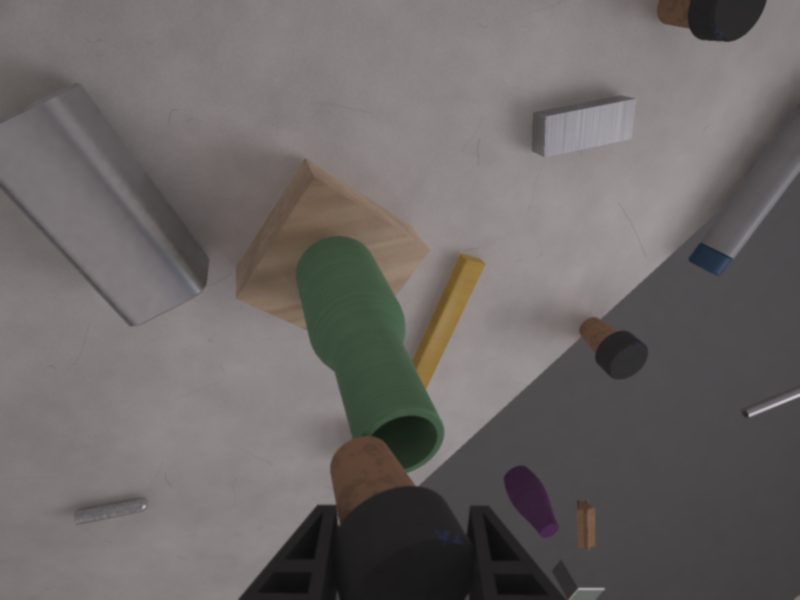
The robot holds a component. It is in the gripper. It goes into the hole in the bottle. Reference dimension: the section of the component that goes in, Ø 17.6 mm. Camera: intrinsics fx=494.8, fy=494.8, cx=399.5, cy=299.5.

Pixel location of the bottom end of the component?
(360,462)
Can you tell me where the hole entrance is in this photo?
(402,444)
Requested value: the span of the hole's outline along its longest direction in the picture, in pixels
75
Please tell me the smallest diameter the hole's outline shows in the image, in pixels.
51
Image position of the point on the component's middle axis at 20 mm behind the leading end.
(387,527)
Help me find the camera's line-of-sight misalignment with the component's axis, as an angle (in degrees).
42
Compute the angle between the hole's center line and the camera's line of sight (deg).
49
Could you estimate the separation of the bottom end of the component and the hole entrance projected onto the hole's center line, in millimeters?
2.6
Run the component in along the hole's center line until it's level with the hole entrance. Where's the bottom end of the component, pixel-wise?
(358,454)
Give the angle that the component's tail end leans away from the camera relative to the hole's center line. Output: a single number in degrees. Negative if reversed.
-7
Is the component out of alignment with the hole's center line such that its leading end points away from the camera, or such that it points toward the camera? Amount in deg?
7° away
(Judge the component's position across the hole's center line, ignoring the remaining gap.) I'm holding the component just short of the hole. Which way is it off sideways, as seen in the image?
Left.
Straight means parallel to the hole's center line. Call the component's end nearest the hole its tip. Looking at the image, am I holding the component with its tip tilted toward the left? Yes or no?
Yes
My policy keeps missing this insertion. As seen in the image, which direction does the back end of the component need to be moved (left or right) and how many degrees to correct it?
Left, 6 degrees
